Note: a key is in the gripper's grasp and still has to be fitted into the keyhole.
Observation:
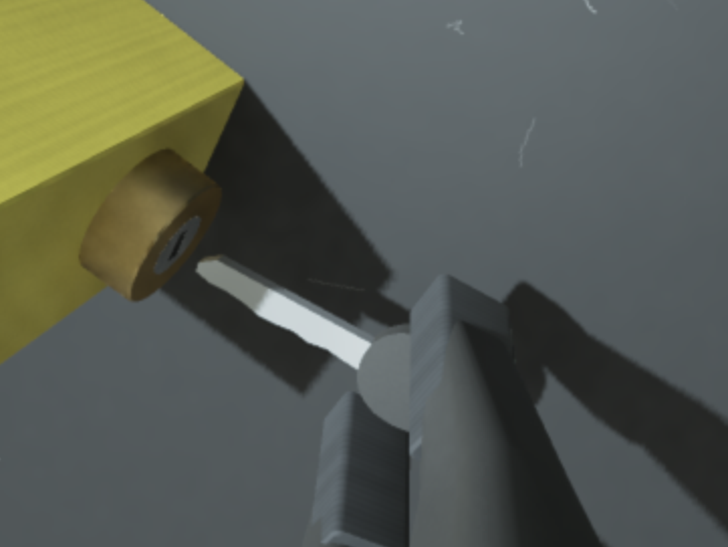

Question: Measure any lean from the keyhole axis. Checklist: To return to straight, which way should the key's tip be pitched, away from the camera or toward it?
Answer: The tip should be pitched 4° toward the camera.
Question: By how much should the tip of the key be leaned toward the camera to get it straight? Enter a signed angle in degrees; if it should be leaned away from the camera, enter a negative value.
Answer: 4°
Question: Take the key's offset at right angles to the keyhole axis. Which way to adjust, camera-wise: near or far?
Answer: Near.
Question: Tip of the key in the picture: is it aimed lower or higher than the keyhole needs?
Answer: lower
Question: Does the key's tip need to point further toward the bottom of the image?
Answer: No
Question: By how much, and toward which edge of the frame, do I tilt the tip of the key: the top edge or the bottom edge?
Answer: 8° toward the top edge
